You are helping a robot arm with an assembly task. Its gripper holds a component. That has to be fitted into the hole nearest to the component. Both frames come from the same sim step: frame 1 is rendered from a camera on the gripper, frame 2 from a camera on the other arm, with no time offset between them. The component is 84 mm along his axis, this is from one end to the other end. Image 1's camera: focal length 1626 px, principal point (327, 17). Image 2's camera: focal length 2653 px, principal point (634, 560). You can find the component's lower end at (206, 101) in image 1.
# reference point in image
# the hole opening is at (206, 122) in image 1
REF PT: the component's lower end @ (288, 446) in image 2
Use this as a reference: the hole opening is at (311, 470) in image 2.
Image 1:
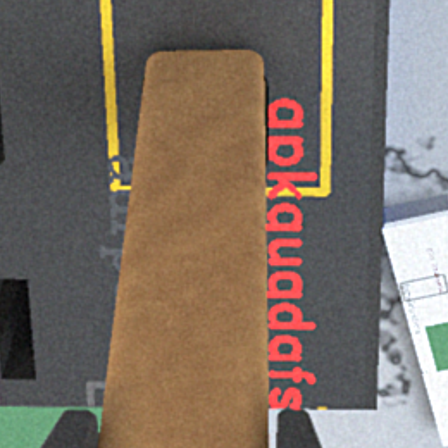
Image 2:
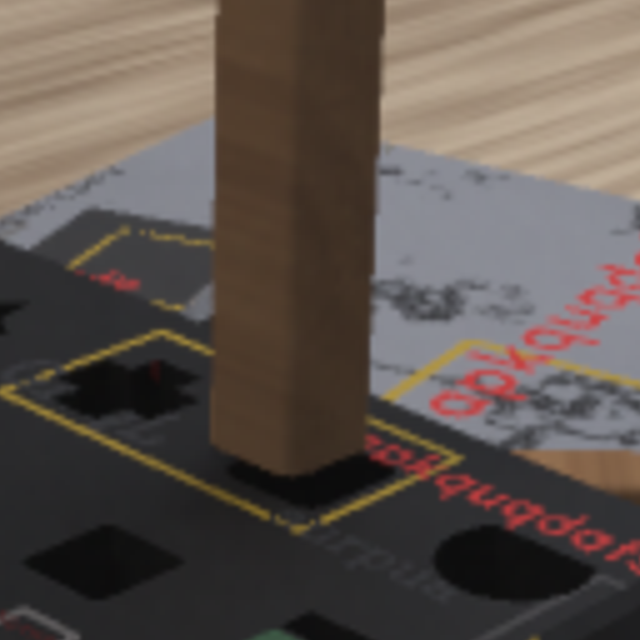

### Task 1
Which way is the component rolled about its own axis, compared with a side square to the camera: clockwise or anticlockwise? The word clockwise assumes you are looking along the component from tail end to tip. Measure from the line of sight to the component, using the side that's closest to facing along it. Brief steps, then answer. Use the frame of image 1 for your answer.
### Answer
Across its tip, its midline runs from (148, 102) to (264, 99)
Square to the camera, that would run from (148, 98) to (264, 103)
So it's rolled about 5° anticlockwise
Final answer: Anticlockwise
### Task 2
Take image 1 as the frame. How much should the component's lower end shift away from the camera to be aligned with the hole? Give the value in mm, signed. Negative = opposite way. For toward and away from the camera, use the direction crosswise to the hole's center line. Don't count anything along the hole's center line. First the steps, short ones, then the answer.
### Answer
Image 1: tip at (206, 101), hole at (206, 122)
Image 2: tip at (288, 446), hole at (311, 470)
Let g be the gap along the axis, d the offset away from image 1's camera, and s the offset to the right in image 1
s ≈ -0.3 mm
In image 1 it looks -2.5 mm out along the axis: 0.5 g + 0.87 d = -2.5
In image 2 it looks 2.7 mm out along the axis: 0.9 g - 0.36 d + 0.27 s = 2.7
Solving: g = 1.6 mm, d = -3.8 mm
Final answer: +3.8
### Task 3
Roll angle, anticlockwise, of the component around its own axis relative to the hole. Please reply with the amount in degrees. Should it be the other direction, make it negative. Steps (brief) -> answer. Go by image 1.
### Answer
Across its tip, its midline runs from (148, 102) to (264, 99)
Matched to the hole, that would run from (148, 101) to (264, 100)
So it's rolled about 1° anticlockwise
Final answer: +1
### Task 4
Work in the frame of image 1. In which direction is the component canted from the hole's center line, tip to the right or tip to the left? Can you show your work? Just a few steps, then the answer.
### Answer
Tip at (206, 101)
50 mm back along its center line: (192, 367)
If it were straight, that would be at (169, 367)
The difference has a component of 22.7 px to the right
At about 11.07 px/mm, that's 22.7 / 11.07 = 2.1 mm
Its tail end leans asin(2.1 / 50) = 2° that way, so its tip points to the left
Final answer: Left
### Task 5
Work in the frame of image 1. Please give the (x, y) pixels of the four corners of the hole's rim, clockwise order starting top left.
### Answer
(141, 66), (268, 67), (268, 176), (145, 175)
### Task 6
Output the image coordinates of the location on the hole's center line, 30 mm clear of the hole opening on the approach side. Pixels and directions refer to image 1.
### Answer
(186, 265)
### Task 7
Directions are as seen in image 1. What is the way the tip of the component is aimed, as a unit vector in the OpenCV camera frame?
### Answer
[-0.04, -0.44, 0.90]
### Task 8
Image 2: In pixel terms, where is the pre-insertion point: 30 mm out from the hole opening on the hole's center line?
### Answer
(310, 223)
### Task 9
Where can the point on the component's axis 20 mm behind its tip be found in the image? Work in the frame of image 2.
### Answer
(293, 282)
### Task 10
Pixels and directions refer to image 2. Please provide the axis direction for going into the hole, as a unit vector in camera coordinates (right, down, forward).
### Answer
[-0.06, 0.88, 0.47]
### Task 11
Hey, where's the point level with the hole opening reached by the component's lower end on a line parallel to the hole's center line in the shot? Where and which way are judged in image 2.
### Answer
(288, 459)
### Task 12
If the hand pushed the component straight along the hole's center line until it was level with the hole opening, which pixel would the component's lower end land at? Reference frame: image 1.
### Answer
(207, 94)
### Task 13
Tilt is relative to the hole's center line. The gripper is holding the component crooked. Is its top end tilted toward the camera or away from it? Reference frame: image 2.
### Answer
away
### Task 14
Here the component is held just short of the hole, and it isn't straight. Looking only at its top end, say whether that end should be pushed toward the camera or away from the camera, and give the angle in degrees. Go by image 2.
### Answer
Toward the camera, 2°
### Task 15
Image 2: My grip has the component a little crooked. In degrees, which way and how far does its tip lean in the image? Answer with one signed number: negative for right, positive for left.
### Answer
2°
